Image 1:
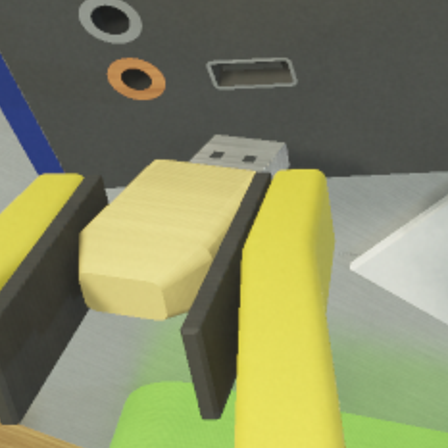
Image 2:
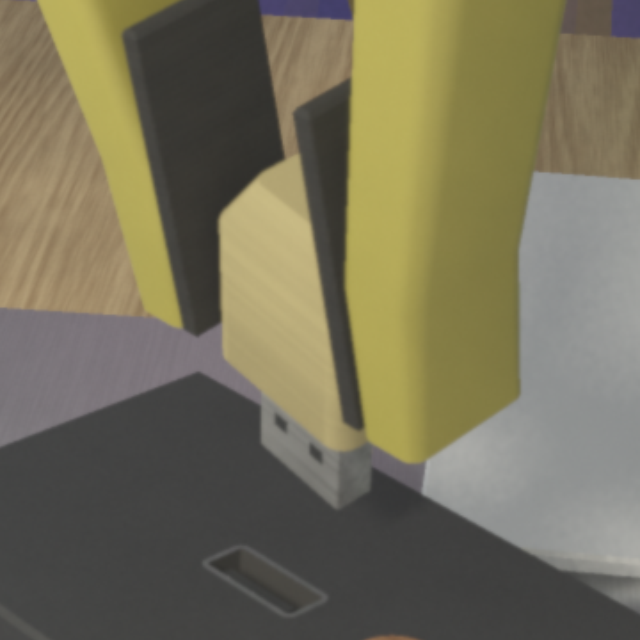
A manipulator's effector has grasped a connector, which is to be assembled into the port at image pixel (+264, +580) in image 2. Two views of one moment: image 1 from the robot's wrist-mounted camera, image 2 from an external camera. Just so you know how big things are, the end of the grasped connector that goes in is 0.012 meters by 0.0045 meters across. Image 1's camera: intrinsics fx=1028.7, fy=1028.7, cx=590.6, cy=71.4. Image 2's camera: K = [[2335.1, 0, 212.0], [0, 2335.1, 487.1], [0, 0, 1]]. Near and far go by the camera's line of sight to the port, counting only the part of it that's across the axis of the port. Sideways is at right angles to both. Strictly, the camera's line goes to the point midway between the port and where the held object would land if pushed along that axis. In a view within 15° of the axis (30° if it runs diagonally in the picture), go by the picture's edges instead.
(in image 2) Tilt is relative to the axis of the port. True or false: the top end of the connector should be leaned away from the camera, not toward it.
True
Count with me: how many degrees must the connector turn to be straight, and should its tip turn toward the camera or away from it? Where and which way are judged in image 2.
18 degrees, toward the camera.
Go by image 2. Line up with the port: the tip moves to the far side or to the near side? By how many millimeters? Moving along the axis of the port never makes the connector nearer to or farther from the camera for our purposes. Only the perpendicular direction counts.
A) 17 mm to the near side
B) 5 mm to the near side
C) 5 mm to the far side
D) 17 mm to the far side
B
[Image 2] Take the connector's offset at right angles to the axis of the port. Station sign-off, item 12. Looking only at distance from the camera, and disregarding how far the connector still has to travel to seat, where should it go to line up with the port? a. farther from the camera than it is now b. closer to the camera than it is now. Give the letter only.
b
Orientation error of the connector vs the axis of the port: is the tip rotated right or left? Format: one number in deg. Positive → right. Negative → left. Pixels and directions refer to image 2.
+1
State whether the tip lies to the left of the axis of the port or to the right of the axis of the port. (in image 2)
right
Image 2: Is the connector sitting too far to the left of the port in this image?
No
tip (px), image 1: (252, 149)
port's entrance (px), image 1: (252, 73)
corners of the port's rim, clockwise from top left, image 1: (209, 64), (287, 60), (294, 82), (218, 86)
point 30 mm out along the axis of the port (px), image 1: (204, 215)
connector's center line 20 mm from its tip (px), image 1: (186, 224)
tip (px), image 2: (315, 467)
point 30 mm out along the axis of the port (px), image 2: (275, 311)
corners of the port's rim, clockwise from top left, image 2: (206, 563), (241, 547), (324, 598), (288, 615)
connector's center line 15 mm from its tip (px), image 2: (317, 360)
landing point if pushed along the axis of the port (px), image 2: (310, 555)
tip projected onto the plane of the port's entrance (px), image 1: (266, 105)
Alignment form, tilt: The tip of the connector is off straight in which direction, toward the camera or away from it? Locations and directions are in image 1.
The tip is off straight by 7° away from the camera.
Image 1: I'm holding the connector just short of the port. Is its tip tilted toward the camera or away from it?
Away from the camera.
